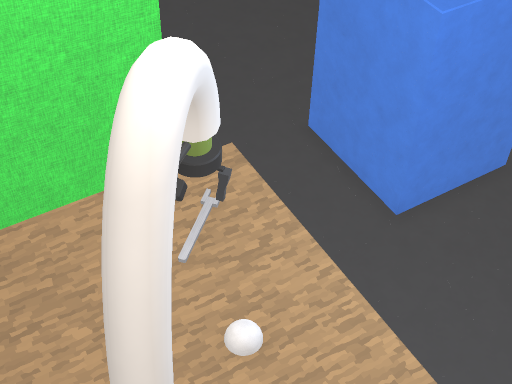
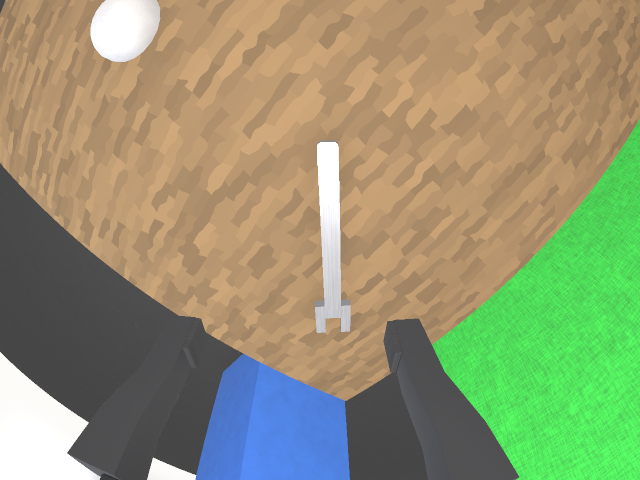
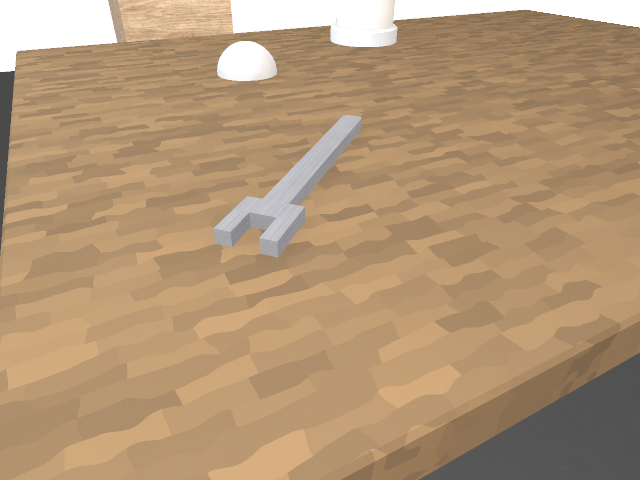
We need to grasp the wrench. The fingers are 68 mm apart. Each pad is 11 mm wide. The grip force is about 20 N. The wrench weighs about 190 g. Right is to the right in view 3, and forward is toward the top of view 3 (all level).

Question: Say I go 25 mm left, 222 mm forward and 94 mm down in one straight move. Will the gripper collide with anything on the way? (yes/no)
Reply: no
